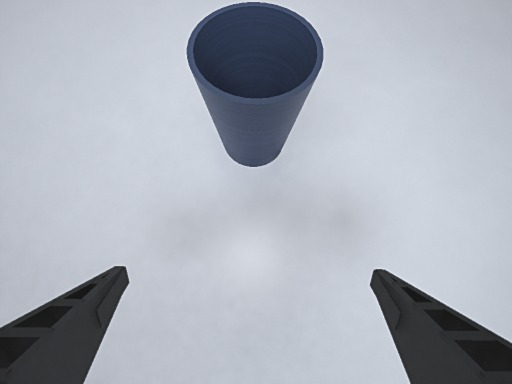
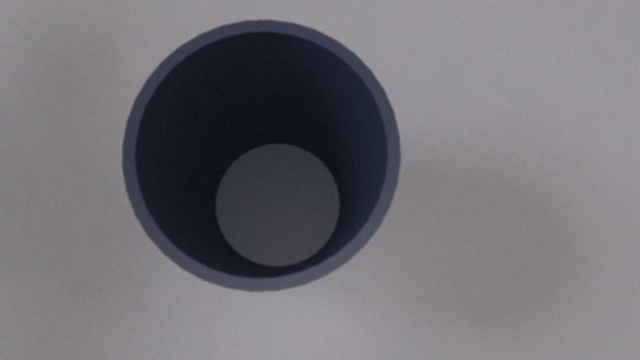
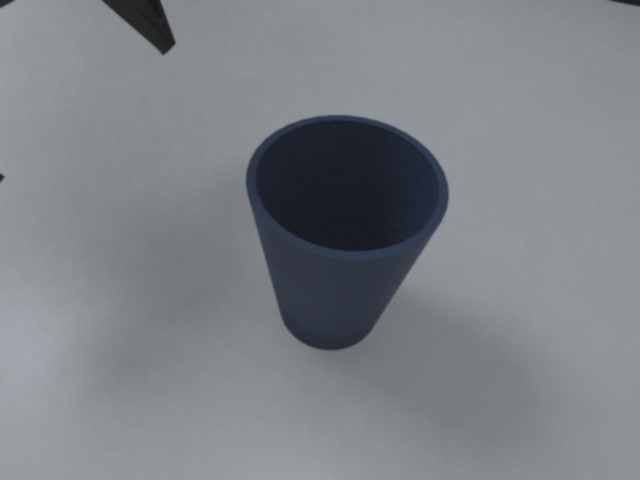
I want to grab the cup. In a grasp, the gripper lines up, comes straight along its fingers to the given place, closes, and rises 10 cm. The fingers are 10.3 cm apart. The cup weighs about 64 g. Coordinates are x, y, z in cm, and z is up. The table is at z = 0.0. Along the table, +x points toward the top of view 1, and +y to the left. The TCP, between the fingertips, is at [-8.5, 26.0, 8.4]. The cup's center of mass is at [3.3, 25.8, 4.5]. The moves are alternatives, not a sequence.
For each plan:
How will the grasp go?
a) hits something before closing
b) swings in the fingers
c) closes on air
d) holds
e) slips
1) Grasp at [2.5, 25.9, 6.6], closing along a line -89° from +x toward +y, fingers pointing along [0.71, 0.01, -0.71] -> d
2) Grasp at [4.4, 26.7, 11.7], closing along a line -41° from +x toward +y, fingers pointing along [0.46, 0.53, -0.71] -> c
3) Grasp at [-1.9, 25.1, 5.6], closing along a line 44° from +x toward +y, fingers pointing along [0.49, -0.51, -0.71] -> a
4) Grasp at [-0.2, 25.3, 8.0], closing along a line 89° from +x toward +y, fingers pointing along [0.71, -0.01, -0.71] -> e
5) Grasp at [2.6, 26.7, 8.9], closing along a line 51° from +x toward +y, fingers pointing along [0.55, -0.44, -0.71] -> d
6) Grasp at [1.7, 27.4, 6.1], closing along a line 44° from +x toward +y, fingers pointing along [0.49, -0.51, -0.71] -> e
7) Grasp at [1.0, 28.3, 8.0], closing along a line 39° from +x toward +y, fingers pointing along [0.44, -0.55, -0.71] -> e
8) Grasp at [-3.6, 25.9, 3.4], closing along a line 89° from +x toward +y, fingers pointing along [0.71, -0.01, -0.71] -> c
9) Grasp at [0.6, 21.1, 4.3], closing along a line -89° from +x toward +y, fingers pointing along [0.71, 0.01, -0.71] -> a
